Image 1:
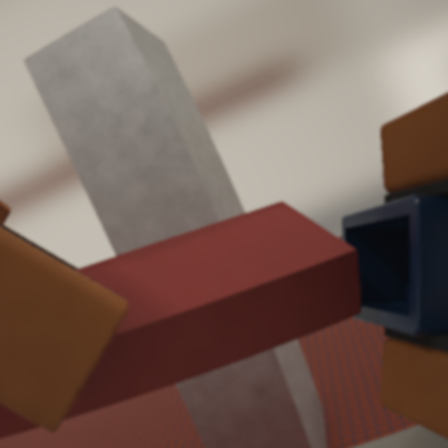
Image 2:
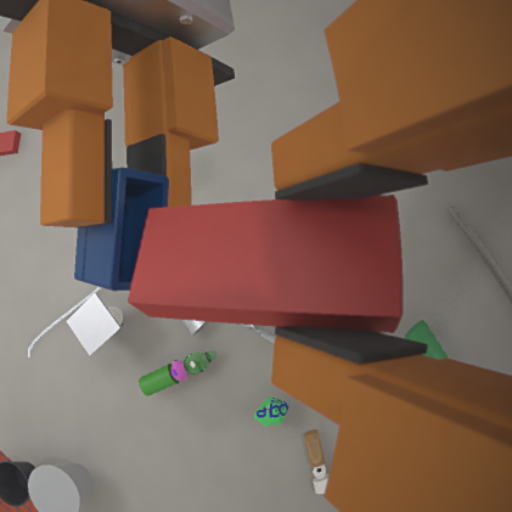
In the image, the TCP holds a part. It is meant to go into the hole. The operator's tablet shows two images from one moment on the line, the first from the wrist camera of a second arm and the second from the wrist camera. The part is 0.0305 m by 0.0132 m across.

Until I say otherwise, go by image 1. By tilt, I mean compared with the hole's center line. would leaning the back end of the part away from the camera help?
yes
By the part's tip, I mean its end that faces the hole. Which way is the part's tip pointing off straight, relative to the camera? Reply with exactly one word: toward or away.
away
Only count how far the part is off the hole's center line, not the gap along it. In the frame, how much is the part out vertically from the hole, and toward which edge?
2.8 mm, toward the top edge
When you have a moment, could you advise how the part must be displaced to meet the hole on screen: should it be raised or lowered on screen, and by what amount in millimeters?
Lowered, 2.8 mm
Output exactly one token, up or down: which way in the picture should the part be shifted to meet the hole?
down
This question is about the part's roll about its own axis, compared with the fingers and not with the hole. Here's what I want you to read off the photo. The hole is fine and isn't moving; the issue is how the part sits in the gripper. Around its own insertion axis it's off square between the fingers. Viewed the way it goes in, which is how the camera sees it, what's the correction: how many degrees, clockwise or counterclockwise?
24 degrees counterclockwise
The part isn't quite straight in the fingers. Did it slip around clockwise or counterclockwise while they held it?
It slipped around clockwise, 24 degrees.
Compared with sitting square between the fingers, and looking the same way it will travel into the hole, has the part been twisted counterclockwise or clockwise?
clockwise
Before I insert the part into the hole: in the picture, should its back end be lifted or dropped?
Lifted
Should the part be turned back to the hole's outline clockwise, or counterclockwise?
counterclockwise
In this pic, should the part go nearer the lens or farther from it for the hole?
Nearer
